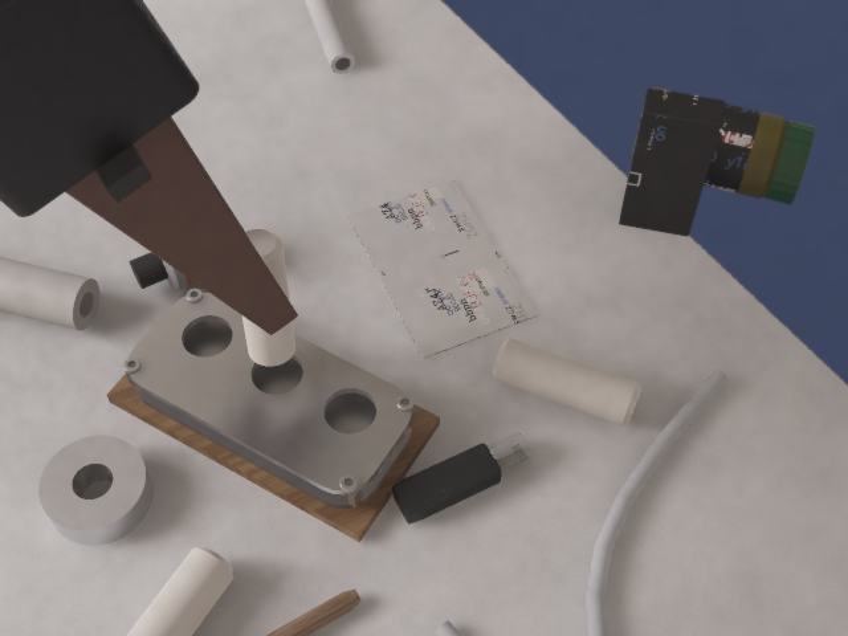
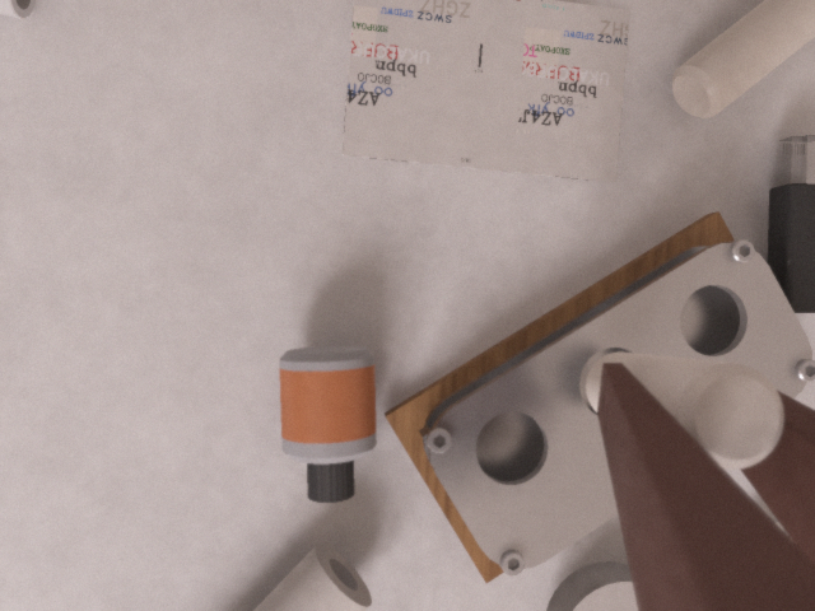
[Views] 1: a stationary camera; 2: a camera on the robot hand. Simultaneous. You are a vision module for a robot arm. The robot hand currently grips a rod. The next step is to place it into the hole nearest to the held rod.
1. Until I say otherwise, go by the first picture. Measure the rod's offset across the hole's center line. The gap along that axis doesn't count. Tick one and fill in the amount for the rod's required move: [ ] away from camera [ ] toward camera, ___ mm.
Toward camera, 4 mm

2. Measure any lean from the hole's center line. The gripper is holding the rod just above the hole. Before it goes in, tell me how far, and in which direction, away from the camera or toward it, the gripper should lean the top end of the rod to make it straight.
7 degrees, toward the camera

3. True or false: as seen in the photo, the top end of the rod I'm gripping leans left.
False

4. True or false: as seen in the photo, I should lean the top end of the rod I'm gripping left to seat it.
True
